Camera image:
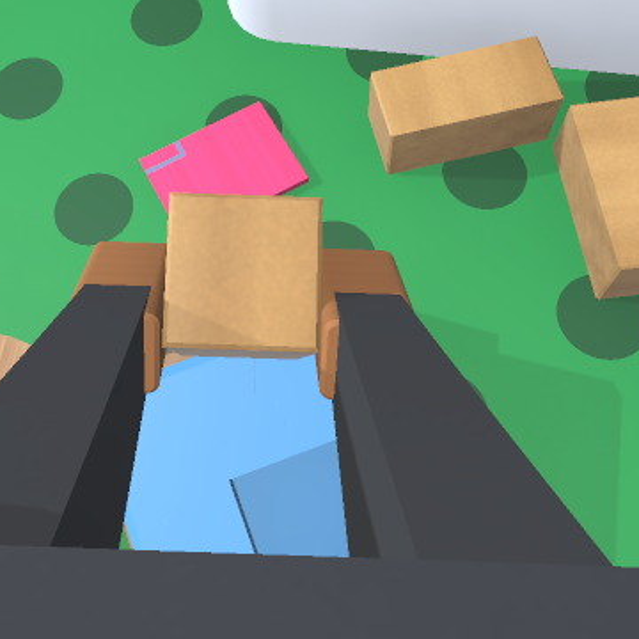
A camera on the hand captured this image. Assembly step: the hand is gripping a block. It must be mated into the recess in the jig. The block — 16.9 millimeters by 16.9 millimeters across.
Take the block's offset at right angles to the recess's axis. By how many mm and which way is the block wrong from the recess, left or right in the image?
13.7 mm left
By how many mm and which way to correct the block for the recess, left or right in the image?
13.7 mm right
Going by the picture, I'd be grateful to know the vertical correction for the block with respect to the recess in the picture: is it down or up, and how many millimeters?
Down, 35.7 mm
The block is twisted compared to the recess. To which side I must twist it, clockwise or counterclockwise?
Counterclockwise
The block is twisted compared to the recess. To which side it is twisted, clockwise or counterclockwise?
Clockwise
